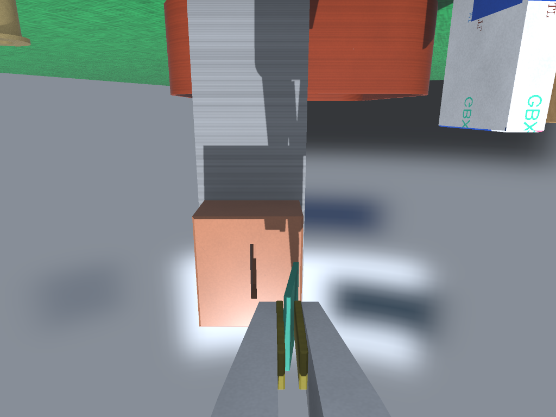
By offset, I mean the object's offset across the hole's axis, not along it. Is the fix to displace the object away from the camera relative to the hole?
No
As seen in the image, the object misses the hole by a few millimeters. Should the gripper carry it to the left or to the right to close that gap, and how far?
To the left, 17 mm
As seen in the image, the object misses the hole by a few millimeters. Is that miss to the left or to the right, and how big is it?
To the right, 17 mm
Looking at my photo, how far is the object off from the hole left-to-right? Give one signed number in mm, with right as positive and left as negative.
+17 mm
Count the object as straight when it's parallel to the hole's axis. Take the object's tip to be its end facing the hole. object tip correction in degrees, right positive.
-8
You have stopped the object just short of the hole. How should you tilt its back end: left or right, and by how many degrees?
Right, 8°
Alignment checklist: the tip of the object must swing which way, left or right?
left
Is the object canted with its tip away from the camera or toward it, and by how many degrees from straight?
Tip away from the camera, 6°
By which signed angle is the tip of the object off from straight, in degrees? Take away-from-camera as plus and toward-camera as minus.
+6°
